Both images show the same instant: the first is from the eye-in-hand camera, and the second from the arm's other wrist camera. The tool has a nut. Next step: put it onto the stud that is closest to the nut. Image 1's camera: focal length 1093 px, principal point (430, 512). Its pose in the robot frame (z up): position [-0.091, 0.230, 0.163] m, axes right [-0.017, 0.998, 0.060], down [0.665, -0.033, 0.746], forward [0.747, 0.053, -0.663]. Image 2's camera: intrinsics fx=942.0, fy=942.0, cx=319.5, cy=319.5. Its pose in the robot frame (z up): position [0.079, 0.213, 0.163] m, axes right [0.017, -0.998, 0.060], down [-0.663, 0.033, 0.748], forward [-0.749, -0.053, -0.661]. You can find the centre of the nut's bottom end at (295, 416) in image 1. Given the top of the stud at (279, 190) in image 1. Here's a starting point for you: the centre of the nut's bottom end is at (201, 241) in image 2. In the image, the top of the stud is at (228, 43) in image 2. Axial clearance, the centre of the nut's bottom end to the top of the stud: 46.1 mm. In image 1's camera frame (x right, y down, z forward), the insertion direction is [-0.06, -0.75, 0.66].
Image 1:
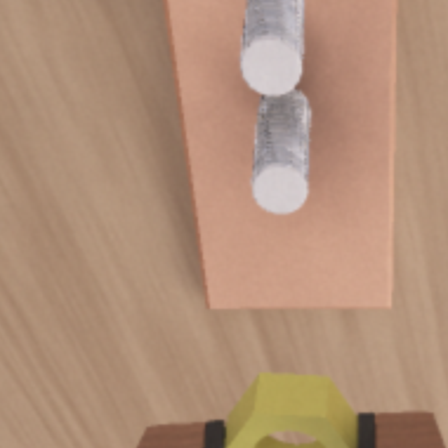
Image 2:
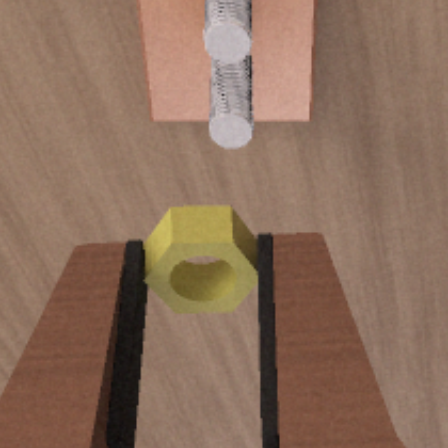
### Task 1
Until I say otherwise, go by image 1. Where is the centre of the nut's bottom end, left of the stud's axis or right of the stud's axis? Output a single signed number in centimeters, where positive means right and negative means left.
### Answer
0.32

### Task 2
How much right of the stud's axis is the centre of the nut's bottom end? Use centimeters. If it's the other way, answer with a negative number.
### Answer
0.32

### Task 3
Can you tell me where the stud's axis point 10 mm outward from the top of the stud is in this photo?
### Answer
(277, 232)

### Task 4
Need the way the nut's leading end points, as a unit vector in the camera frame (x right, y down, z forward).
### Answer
[-0.01, -0.74, 0.68]

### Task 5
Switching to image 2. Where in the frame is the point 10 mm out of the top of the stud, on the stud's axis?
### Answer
(227, 79)

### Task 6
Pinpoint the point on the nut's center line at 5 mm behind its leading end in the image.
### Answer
(202, 268)

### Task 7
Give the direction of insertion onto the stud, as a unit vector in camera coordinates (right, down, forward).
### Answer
[-0.06, -0.75, 0.66]

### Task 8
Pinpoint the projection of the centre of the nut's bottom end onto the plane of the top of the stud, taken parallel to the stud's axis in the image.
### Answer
(208, 44)

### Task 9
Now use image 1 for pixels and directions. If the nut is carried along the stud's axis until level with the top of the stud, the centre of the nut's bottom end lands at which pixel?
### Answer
(302, 189)
